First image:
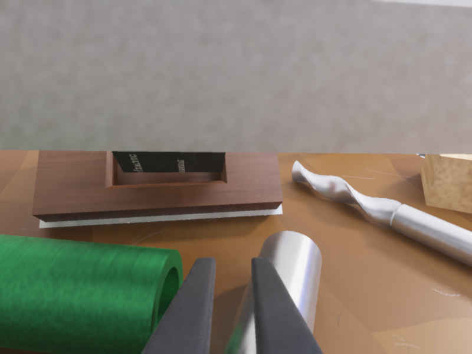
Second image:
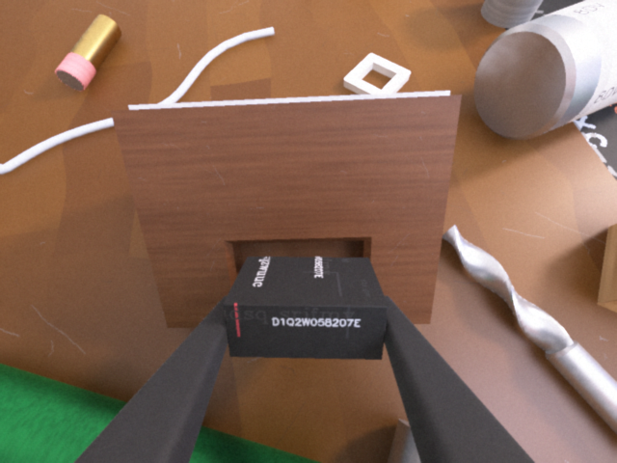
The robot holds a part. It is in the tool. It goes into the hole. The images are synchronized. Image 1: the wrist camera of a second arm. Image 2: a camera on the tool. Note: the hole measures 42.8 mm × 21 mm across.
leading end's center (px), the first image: (174, 153)
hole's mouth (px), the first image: (166, 156)
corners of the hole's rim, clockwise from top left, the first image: (112, 134), (218, 131), (221, 179), (110, 184)
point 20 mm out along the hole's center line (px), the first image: (161, 134)
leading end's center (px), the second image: (308, 278)
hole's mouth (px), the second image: (298, 273)
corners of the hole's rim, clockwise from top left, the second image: (230, 246), (365, 242), (363, 299), (238, 302)
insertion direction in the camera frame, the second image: [0.02, -0.35, 0.94]
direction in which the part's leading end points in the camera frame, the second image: [0.02, -0.35, 0.94]
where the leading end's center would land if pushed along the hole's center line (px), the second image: (308, 274)
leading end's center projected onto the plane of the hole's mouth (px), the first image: (174, 156)
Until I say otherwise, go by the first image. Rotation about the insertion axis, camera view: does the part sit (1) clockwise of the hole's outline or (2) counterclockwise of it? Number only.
1
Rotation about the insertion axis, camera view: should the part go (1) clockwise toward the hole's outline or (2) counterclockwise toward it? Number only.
2
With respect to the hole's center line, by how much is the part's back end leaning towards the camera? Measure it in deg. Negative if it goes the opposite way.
0
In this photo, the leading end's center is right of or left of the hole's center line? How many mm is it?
right, 3.0 mm
